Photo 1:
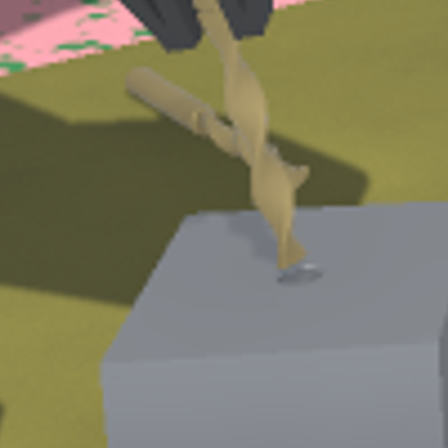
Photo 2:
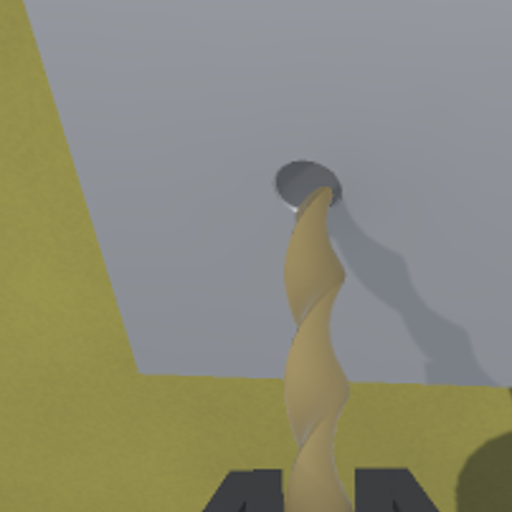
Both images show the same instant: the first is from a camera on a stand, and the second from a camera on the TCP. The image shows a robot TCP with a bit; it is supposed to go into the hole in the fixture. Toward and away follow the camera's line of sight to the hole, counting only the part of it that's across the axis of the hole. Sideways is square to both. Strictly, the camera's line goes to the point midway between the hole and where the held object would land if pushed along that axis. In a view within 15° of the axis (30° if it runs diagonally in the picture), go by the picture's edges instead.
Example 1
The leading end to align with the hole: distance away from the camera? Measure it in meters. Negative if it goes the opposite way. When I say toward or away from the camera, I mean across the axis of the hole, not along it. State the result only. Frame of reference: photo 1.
-0.001
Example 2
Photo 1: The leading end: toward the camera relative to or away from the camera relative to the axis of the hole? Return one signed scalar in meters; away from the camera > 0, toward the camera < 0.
0.001
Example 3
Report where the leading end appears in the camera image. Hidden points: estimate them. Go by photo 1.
(292, 261)
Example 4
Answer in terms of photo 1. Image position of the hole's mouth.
(299, 275)
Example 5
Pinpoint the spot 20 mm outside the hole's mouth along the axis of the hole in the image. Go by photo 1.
(289, 139)
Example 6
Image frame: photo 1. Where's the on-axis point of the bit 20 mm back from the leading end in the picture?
(252, 127)
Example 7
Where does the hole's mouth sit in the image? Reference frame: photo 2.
(307, 188)
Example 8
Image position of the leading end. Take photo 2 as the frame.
(313, 206)
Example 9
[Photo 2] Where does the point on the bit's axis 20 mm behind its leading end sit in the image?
(316, 368)
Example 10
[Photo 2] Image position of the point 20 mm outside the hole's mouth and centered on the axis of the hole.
(261, 345)
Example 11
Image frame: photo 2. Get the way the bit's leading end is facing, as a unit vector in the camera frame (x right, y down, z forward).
[0.00, -0.72, 0.70]
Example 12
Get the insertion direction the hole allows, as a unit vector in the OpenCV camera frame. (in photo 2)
[0.19, -0.71, 0.67]
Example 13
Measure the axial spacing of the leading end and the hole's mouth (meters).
0.002
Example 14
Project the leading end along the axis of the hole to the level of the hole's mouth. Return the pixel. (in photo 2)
(318, 191)
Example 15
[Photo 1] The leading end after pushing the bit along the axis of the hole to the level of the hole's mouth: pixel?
(293, 275)
